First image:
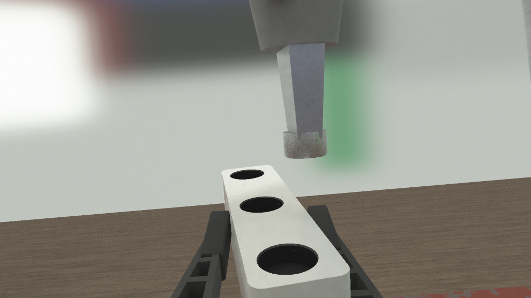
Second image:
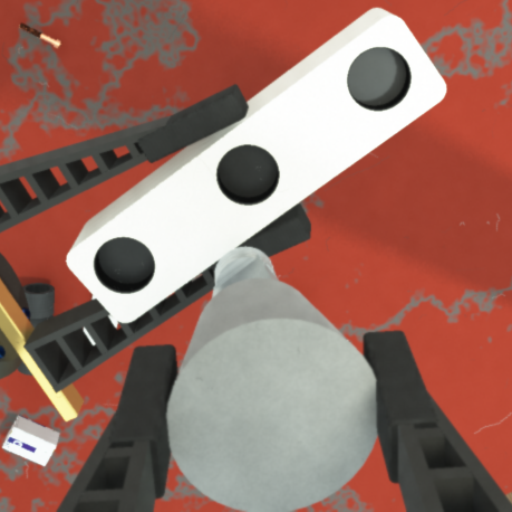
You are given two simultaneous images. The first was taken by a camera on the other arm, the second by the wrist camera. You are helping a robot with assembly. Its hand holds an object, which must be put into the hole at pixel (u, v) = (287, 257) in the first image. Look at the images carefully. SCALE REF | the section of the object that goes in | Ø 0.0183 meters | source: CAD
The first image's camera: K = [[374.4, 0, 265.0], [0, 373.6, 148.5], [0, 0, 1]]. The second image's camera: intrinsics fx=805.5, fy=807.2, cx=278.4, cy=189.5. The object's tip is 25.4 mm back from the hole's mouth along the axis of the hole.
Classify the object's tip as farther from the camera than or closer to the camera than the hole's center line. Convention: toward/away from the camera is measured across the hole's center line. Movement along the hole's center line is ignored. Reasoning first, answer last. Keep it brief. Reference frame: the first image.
The first image: tip at (305, 155), hole at (287, 257)
The second image: tip at (244, 274), hole at (124, 265)
Let g be the gap along the axis, d the offset away from the first image's camera, and s the offset to the right in the first image
s ≈ 9.1 mm
In the first image it looks 41.6 mm out along the axis: 0.87 g + 0.49 d - 0.02 s = 41.6
In the second image it looks -9.8 mm out along the axis: 0.41 g - 0.65 d + 0.64 s = -9.8
Solving: g = 25.4 mm, d = 40.1 mm
Answer: farther
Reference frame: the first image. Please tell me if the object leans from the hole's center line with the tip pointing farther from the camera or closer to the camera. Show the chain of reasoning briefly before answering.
If it were straight, the object would be seen about 76° from end-on
It's seen about 81° from end-on
Its tail end leans 81 - 76 = 5° farther from the camera, so its tip points closer to the camera
Answer: closer
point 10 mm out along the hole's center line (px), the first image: (285, 230)
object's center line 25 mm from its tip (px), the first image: (302, 96)
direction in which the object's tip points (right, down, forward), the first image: [0.08, 0.99, 0.13]
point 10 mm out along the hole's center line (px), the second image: (119, 277)
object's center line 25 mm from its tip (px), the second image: (251, 305)
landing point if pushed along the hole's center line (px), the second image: (244, 244)
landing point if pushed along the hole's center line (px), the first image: (308, 210)
